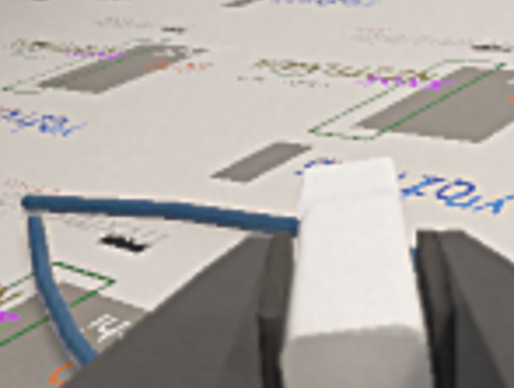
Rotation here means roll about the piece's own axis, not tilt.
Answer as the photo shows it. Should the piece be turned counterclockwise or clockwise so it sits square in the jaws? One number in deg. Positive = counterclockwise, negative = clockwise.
-6
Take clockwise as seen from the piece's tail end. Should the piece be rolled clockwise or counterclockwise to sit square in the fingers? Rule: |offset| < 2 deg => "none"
Clockwise
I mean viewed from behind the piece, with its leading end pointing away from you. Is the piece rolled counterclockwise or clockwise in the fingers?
Counterclockwise
